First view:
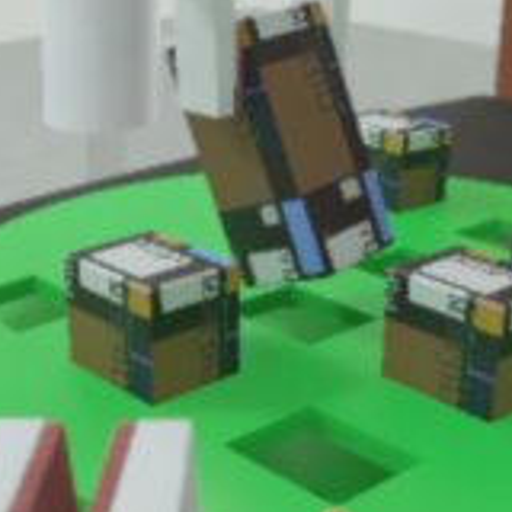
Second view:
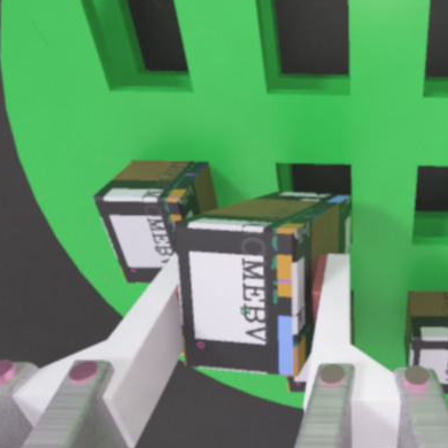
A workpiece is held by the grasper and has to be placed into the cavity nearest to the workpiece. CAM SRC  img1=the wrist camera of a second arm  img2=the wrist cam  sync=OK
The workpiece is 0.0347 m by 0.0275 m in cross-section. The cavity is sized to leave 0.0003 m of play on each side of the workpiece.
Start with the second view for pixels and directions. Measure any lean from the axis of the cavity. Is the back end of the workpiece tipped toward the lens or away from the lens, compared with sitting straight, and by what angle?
Toward the lens, 19°
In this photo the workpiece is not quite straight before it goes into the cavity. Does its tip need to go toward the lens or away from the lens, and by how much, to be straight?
Toward the lens, 19°
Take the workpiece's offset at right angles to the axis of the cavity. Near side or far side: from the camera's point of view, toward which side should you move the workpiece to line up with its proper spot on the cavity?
Near side
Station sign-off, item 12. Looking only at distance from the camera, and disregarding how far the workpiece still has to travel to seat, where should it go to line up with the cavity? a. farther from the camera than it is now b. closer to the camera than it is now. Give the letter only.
b
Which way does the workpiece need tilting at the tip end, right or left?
Left
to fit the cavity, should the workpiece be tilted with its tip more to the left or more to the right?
left
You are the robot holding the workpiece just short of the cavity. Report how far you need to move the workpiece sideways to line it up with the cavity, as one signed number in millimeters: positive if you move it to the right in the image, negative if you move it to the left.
-1.9 mm
